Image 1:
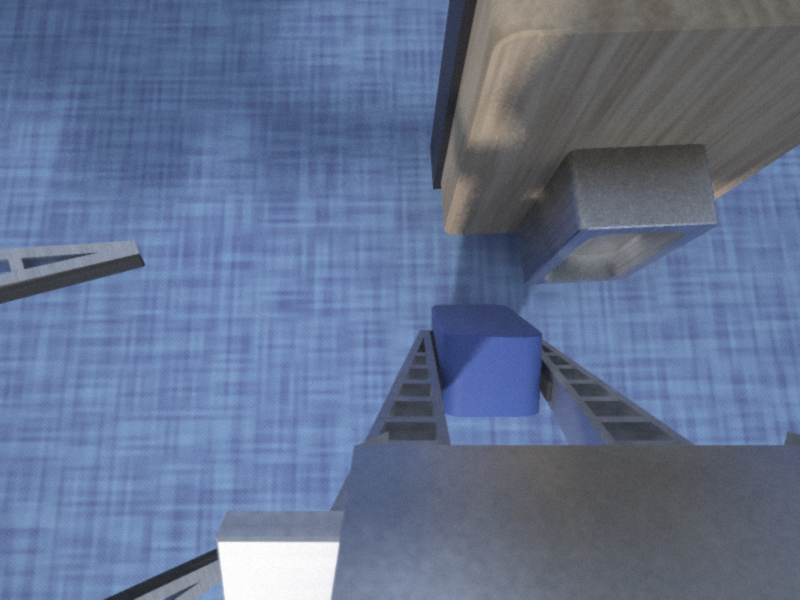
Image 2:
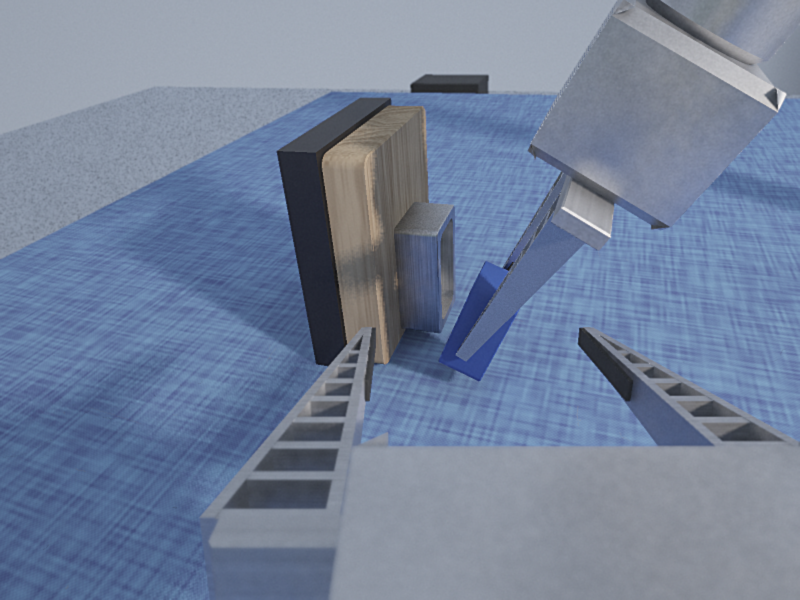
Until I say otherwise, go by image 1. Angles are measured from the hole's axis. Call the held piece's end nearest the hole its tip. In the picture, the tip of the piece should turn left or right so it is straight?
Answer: left
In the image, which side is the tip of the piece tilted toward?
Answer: Right
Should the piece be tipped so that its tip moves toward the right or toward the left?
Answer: Its tip should move toward the left.
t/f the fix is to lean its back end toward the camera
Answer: true
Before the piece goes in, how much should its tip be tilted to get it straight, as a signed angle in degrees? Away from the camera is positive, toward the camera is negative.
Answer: +19°
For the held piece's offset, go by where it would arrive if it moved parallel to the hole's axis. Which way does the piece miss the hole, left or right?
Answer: left
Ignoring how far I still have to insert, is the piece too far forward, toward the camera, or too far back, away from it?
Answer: It's too far forward.
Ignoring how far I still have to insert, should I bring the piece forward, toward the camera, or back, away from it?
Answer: I should bring it back.
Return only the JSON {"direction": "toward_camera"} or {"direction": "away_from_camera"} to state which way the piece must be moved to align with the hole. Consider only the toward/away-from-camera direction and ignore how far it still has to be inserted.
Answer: {"direction": "away_from_camera"}
